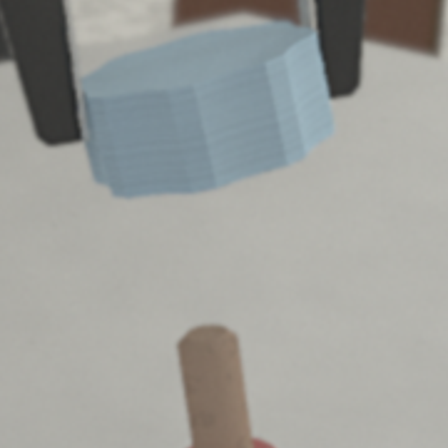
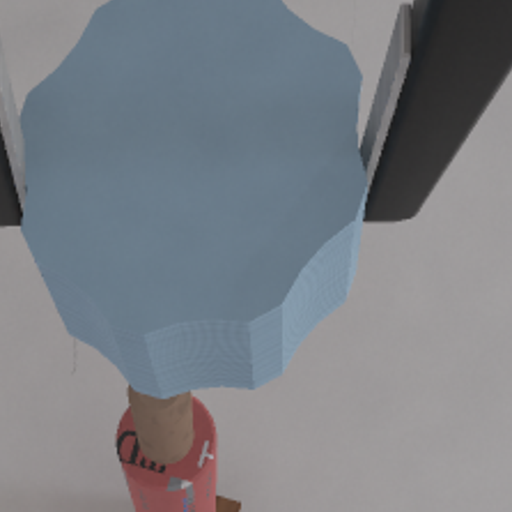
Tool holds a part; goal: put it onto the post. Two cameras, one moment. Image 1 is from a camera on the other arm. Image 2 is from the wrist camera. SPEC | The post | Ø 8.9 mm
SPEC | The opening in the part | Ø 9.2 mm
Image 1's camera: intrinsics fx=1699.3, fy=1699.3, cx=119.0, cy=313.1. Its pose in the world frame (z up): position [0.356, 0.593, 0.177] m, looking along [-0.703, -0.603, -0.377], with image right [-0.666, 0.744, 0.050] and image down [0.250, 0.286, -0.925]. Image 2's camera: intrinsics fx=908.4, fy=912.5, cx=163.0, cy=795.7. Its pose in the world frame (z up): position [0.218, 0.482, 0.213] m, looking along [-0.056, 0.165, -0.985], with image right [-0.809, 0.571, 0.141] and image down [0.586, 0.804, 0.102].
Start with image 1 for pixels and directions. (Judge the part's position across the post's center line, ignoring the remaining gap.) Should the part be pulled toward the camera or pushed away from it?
pulled
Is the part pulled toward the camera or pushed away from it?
pushed
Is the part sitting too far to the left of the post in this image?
No
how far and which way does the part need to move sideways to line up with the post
4.7 mm left
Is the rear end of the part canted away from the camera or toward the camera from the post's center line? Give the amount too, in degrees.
away, 2 degrees
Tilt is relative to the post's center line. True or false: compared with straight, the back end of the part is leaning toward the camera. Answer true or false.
false
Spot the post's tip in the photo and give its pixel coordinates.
(206, 332)
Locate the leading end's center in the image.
(214, 156)
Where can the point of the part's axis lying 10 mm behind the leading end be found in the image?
(198, 88)
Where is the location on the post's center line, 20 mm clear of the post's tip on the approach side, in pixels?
(186, 199)
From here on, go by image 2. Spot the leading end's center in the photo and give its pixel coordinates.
(201, 246)
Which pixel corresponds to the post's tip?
(158, 387)
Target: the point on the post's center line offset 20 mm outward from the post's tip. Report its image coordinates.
(148, 317)
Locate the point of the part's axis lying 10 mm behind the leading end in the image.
(192, 185)
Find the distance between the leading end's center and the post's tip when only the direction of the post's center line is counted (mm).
23.5 mm
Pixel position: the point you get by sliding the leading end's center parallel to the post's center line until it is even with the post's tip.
(203, 342)
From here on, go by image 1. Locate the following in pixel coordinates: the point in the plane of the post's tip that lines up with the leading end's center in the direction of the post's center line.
(235, 309)
